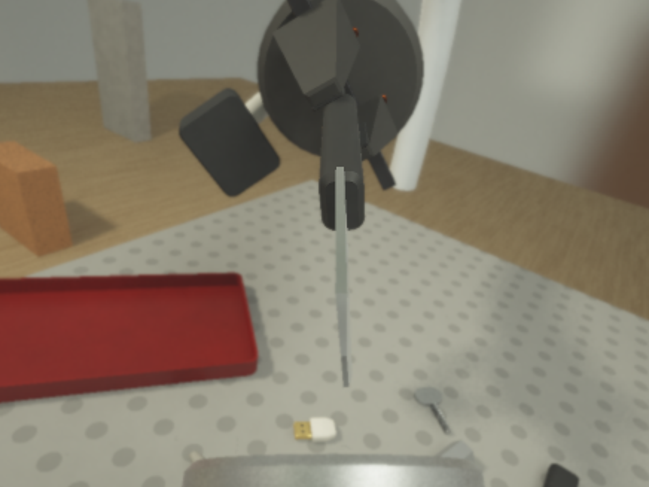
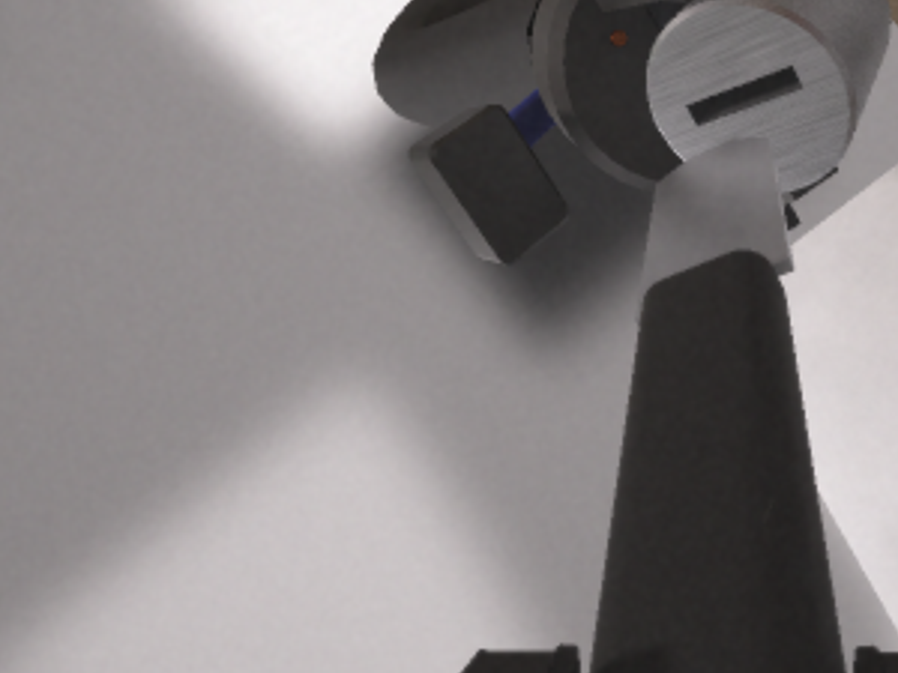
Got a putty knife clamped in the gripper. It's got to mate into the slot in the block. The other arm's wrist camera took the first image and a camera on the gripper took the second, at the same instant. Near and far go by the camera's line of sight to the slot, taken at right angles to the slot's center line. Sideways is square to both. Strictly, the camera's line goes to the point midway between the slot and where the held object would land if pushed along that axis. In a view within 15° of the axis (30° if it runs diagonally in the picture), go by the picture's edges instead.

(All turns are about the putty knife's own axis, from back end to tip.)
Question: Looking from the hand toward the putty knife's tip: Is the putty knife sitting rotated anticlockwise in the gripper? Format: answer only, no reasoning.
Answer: Yes
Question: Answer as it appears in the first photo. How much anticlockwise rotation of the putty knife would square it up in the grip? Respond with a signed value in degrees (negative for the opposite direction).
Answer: 24
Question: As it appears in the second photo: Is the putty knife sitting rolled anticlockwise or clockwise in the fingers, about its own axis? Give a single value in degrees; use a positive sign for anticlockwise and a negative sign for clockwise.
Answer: 24
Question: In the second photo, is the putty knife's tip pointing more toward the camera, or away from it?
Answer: Away
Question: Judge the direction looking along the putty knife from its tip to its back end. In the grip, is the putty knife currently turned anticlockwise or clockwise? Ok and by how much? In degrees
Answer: Clockwise, 24°
